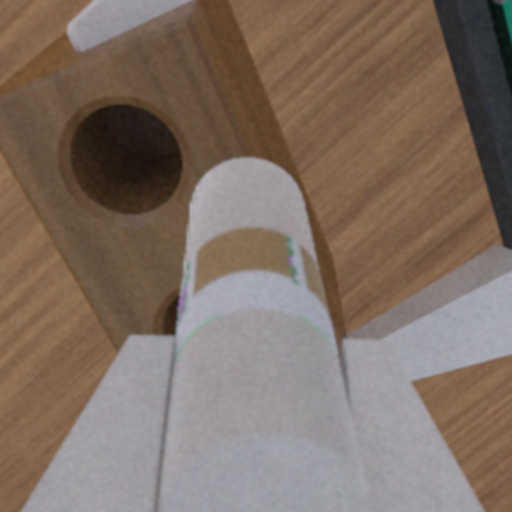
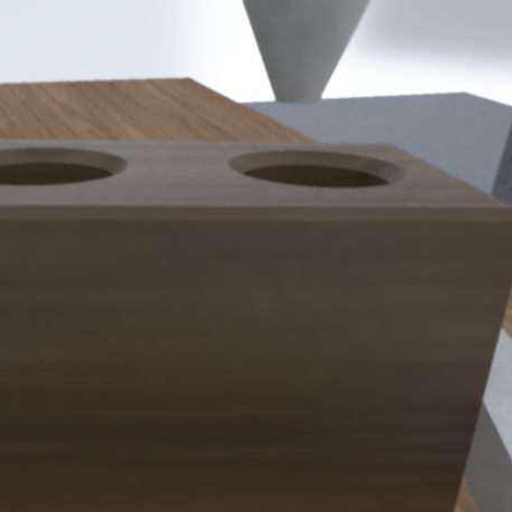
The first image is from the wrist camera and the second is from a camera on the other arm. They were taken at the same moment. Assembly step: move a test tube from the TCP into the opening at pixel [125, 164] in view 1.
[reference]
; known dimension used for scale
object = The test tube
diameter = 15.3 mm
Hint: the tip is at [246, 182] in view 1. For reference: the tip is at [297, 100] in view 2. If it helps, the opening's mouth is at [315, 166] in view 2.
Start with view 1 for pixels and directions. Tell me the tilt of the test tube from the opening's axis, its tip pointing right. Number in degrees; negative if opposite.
-2
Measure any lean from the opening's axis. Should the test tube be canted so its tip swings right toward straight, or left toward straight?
Right
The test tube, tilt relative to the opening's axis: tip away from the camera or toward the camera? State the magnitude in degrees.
0 degrees
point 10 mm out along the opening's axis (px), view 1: [115, 184]
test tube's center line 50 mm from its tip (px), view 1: [255, 343]
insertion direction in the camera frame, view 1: [-0.06, -0.52, 0.85]
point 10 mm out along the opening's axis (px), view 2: [325, 74]
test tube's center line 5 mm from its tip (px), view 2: [302, 36]
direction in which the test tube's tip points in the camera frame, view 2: [0.00, 0.89, 0.46]
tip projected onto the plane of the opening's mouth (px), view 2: [287, 206]
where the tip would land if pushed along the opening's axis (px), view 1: [247, 163]
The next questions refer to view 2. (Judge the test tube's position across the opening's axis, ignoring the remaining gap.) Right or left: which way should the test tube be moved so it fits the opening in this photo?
right
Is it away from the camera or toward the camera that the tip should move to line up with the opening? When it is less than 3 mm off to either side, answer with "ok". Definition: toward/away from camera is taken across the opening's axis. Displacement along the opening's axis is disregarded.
away
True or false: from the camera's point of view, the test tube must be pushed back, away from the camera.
True
